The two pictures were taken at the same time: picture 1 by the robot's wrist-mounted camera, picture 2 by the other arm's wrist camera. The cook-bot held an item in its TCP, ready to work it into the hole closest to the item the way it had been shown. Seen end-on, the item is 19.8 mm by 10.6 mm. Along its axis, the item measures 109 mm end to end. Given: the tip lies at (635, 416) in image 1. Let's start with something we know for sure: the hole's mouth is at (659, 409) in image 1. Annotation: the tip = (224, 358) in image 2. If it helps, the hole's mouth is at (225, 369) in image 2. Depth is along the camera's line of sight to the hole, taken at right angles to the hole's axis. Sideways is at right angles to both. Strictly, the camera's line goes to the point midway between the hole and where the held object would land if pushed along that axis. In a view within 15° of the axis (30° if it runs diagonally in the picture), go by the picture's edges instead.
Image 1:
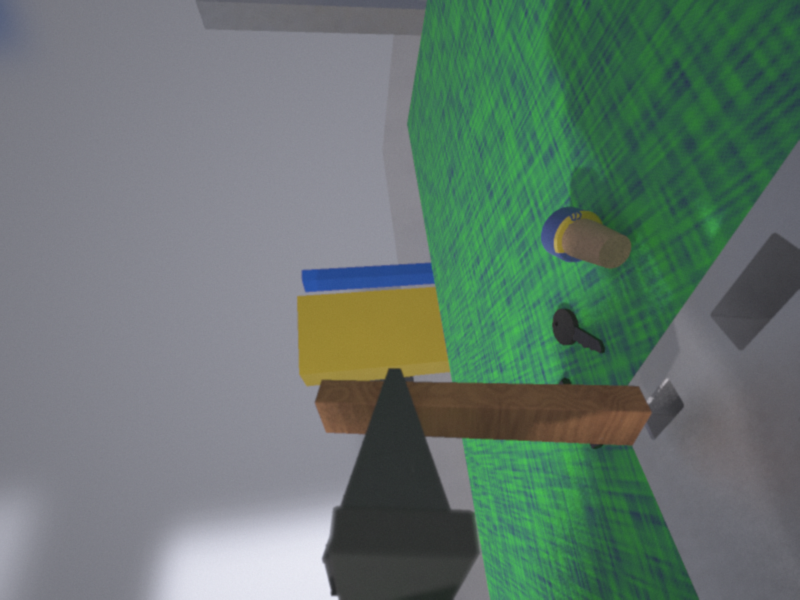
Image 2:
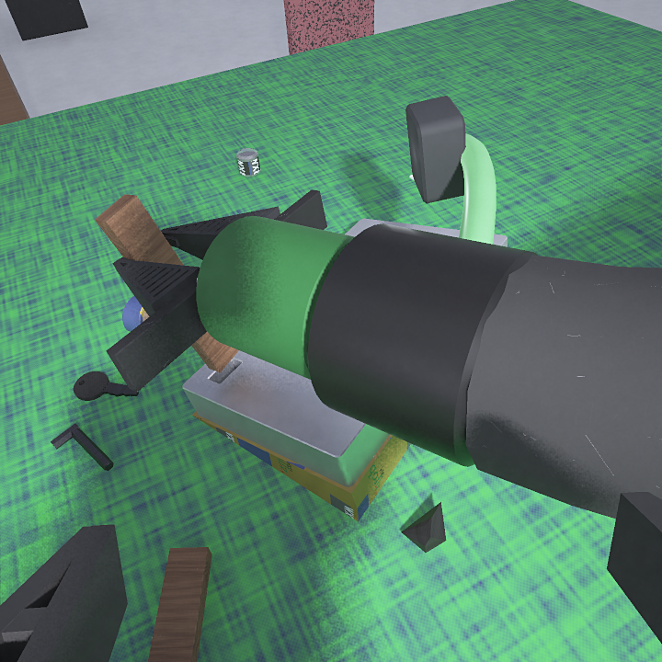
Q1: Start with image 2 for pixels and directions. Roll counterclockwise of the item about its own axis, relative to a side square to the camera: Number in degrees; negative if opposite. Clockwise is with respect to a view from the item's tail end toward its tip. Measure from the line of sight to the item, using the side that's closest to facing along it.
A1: 23
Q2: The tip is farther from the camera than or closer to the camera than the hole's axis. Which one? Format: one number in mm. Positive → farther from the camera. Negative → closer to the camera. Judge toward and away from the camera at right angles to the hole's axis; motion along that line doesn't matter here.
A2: -3.4
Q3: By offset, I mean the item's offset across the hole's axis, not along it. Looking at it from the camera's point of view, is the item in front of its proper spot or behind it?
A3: front
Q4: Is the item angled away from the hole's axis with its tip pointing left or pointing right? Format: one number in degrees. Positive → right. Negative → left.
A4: 7
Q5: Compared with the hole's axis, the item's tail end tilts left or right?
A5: left
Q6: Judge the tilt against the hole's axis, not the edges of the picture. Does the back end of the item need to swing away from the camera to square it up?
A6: Yes
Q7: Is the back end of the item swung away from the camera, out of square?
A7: No
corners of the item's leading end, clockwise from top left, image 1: (638, 384), (651, 412), (632, 446), (621, 419)
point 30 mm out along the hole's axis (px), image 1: (571, 401)
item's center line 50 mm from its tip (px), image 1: (483, 411)
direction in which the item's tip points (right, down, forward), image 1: [0.99, -0.01, -0.14]
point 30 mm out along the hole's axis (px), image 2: (206, 332)
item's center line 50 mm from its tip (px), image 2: (181, 298)
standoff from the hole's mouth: 10.4 mm
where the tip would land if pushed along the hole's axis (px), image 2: (231, 370)
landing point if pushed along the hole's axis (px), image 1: (667, 418)
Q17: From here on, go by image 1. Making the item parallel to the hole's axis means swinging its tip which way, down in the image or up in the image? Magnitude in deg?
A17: down, 3°
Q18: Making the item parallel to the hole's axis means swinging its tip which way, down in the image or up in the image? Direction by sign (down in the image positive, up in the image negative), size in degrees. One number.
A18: 3
